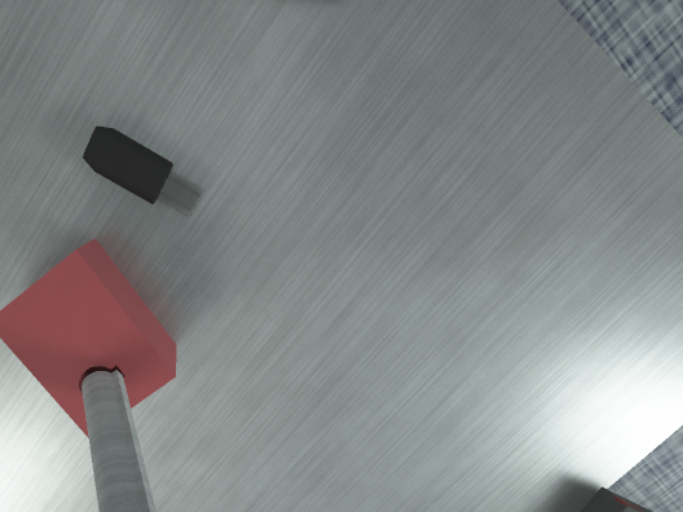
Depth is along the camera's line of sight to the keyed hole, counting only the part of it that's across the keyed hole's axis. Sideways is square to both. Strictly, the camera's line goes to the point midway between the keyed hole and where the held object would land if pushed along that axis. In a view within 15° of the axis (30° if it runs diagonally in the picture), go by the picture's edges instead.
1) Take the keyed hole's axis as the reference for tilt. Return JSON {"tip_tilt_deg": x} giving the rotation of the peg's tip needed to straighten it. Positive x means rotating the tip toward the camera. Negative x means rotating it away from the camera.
{"tip_tilt_deg": -10}
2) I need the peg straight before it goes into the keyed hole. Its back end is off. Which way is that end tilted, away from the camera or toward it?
Away from the camera.
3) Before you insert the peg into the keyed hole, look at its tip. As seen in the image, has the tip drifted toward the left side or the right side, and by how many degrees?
The left side, 18 degrees
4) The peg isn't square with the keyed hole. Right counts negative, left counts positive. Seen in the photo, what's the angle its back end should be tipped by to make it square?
18°
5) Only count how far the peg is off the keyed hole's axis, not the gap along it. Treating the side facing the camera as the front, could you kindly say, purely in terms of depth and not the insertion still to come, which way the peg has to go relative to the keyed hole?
Toward the back
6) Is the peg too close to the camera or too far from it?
Too close
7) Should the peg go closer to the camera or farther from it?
Farther
